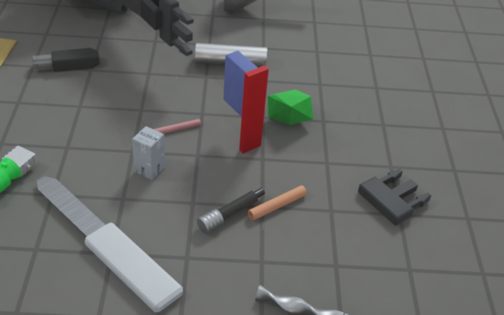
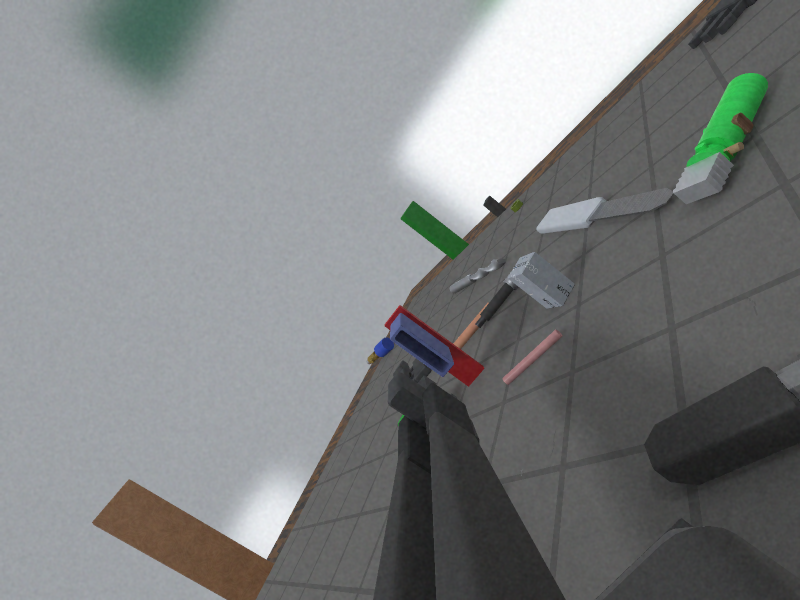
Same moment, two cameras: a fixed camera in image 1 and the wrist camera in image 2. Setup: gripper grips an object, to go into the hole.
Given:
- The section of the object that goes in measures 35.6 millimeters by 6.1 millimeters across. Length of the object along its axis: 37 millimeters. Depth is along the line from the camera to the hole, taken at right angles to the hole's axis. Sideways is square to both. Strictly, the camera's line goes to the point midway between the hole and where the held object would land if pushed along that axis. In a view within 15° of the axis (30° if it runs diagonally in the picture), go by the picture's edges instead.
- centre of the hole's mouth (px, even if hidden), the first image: [230, 75]
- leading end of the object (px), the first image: [189, 38]
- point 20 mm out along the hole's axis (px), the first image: [215, 61]
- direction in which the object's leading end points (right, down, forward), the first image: [0.61, 0.57, -0.54]
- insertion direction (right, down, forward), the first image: [0.58, 0.59, -0.57]
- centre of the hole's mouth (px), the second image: [422, 351]
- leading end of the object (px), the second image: [426, 383]
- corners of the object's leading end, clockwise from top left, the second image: [402, 359], [457, 397], [449, 406], [394, 369]
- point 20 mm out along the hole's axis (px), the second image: [424, 364]
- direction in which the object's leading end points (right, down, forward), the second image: [-0.02, -0.20, 0.98]
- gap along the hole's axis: 52.0 mm
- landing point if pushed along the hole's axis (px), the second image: [420, 345]
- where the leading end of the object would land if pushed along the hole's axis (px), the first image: [227, 73]
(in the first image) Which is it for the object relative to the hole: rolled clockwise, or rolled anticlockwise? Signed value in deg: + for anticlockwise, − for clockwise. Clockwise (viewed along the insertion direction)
+1
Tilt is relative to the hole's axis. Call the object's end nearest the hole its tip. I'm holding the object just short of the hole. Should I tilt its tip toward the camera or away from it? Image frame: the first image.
Toward the camera.
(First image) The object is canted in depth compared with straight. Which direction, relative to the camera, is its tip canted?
Away from the camera
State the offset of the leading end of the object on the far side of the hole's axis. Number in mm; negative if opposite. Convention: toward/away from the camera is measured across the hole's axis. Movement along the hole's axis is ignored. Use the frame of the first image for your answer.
-4.0
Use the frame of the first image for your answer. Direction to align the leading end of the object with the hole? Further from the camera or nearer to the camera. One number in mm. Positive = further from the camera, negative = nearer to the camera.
+4.0
